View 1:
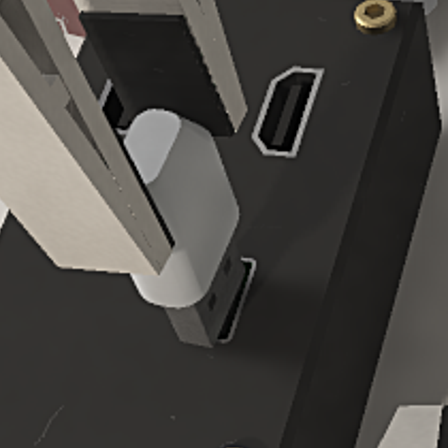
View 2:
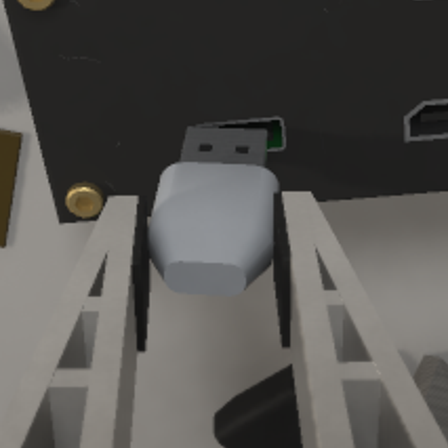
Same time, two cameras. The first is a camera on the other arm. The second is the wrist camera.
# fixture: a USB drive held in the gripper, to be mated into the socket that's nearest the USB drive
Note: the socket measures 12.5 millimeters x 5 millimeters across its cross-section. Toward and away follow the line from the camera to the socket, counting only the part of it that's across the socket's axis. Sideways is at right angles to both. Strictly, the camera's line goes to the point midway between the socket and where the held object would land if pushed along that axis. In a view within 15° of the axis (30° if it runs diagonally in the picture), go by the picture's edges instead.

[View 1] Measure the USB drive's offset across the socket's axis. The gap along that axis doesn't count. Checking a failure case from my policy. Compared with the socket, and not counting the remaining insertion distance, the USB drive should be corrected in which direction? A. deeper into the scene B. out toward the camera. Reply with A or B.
A

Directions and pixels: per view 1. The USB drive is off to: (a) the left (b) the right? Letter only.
a

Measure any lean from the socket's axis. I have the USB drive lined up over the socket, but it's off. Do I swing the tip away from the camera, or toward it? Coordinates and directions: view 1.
Toward the camera.

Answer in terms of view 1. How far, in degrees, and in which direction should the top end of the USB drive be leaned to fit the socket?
2° to the right

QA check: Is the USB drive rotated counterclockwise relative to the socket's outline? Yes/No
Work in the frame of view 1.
No

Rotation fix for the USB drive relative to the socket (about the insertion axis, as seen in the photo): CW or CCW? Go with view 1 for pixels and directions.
CCW
